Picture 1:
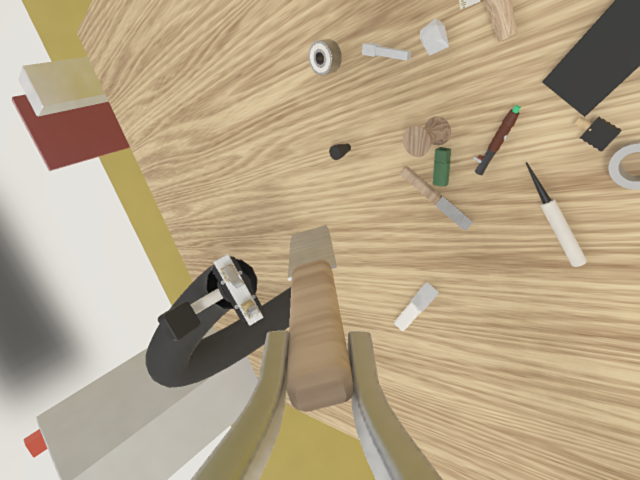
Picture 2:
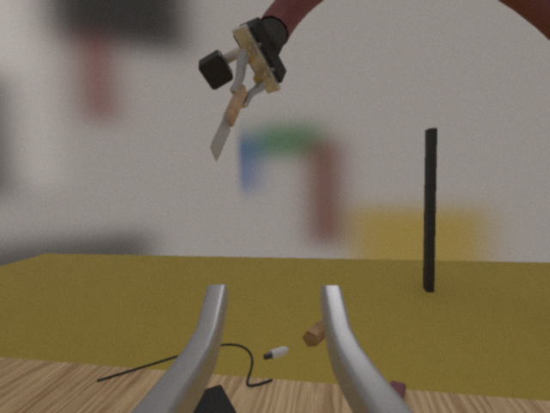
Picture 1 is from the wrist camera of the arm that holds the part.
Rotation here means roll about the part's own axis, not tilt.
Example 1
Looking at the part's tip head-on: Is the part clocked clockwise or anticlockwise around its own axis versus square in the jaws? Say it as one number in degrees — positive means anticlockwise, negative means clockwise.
-16
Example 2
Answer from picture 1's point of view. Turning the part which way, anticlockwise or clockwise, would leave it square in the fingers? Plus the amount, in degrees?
16° clockwise
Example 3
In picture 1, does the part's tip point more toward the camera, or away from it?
Away
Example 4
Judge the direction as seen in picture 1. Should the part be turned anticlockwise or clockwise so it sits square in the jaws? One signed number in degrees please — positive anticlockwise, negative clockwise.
-16
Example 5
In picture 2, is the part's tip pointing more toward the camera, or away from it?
Toward
